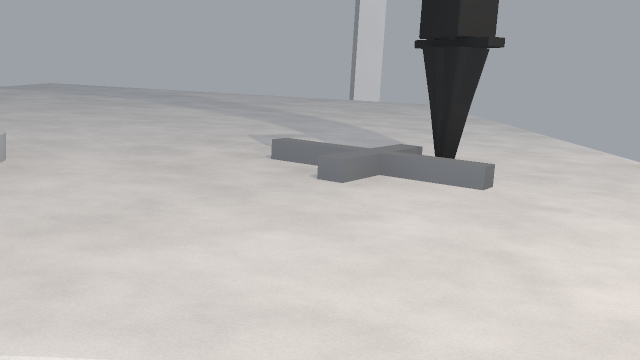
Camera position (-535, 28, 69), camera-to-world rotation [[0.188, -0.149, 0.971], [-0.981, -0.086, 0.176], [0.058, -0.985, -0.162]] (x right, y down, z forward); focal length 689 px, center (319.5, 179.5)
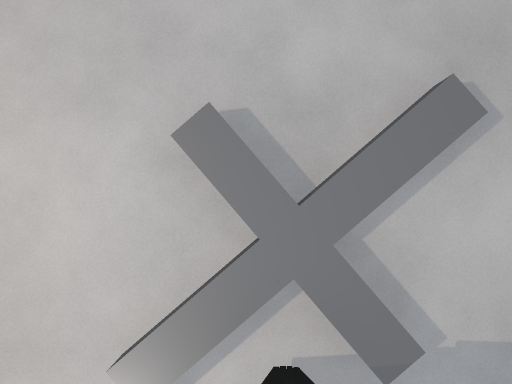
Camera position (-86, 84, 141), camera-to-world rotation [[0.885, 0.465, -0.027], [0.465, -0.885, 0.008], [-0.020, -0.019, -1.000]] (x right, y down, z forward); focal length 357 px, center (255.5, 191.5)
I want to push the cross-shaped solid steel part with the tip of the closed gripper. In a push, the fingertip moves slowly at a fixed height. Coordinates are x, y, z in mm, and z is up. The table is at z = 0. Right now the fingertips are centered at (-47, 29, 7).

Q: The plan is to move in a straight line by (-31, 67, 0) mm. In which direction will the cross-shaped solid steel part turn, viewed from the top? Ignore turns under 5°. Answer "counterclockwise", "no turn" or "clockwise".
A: no turn
